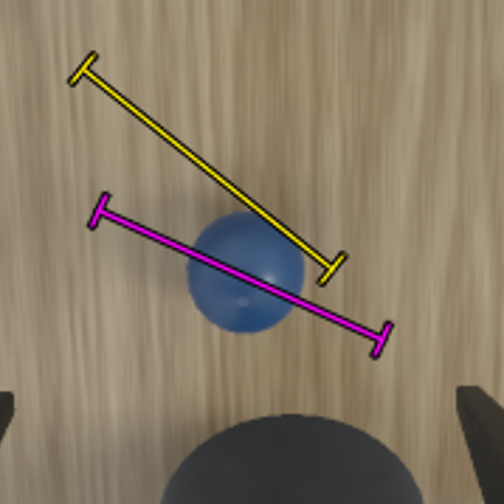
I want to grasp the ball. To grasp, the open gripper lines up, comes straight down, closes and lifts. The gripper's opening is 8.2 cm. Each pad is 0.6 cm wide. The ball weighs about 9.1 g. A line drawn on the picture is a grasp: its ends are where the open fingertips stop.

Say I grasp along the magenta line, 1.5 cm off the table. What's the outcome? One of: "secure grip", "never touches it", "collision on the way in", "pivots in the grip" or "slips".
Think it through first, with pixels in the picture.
Open fingertips: (99, 210) and (381, 339)
Way in: clear.
The fingers overlap it by 1.6 cm from their tips.
Width at the pads: 3.0 cm
Once gripped, the pads press on it head-on.
Weight: about 9.1 g
Center of mass: (246, 270), 0.2 cm horizontally from the middle of where it's gripped
The pads can hold that.
Answer: secure grip
